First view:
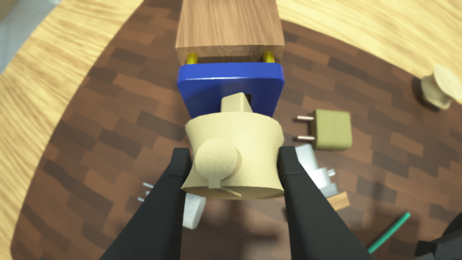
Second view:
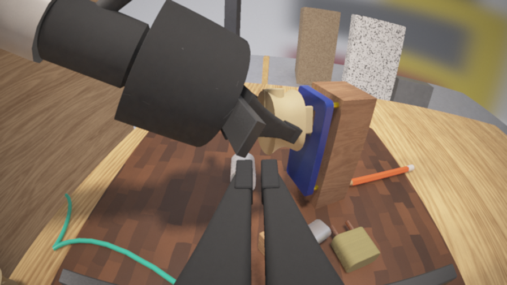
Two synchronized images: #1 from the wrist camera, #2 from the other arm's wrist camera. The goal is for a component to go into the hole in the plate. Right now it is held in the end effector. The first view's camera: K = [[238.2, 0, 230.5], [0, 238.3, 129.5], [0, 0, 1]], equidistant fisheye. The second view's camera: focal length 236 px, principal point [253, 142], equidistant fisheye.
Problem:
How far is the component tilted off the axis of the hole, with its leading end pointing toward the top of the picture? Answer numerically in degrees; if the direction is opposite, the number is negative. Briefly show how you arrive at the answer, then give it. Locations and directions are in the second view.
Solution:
Leading end at [309, 118]
20 mm back along its center line: [289, 120]
If it were straight, that would be at [289, 121]
The difference has a component of 0.8 px toward the top of the picture
At about 1.2 px/mm, that's 0.8 / 1.2 = 0.7 mm
Its rear end leans asin(0.7 / 20) = 2° that way, so its leading end points toward the bottom of the picture
=> -2
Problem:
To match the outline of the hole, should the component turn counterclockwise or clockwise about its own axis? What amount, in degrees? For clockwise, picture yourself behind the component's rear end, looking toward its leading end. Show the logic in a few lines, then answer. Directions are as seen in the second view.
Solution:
Across its leading end, its midline runs from [308, 131] to [309, 106]
Matched to the hole, that would run from [307, 129] to [311, 107]
So it's rolled about 16° counterclockwise
=> 16° clockwise
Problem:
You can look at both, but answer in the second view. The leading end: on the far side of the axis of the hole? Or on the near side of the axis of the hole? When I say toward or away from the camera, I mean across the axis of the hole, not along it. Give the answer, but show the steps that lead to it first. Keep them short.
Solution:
The second view: leading end at [309, 118], hole at [309, 121]
The first view: leading end at [237, 105], hole at [237, 106]
Let g be the gap along the axis, d the offset away from the second view's camera, and s the offset downward in the second view
s ≈ -2.0 mm
In the second view it looks -0.3 mm out along the axis: 0.84 g + 0.54 d = -0.3
In the first view it looks 0.2 mm across the axis (right is positive): -0.87 d + 0.49 s = 0.2
Solving: g = 0.5 mm, d = -1.4 mm
=> near side
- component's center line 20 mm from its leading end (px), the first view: [237, 145]
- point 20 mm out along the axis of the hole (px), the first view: [238, 146]
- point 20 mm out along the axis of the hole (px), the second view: [289, 123]
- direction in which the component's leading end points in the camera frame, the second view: [0.95, -0.12, 0.30]
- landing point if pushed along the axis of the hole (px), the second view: [309, 118]
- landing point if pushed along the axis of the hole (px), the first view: [237, 104]
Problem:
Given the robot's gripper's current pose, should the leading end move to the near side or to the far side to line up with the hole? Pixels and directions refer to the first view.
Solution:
far side
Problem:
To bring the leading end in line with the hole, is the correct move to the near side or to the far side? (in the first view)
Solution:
far side
